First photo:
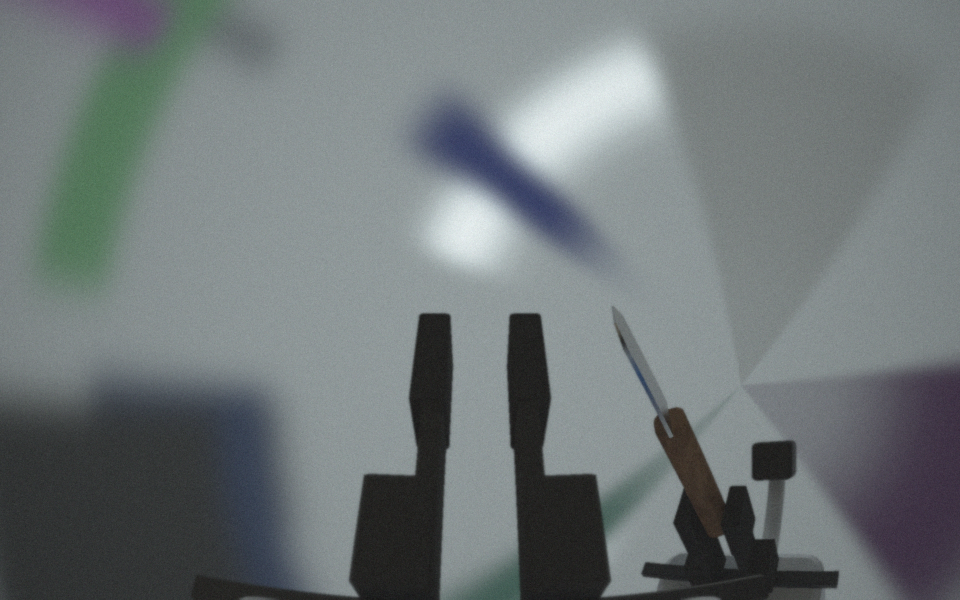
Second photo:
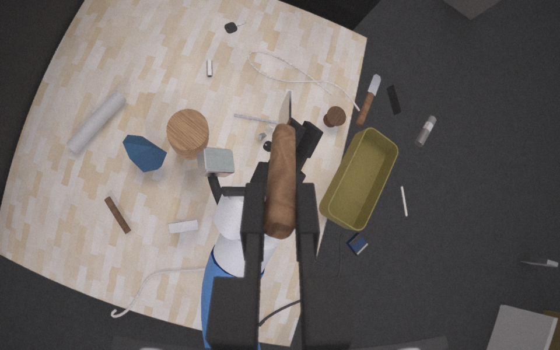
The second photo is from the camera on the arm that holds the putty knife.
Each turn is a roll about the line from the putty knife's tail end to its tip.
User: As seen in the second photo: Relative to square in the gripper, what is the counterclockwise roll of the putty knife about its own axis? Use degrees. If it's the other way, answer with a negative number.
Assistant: -22
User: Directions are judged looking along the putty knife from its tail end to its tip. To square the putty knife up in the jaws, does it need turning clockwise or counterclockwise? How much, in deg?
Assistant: Counterclockwise, 22 degrees
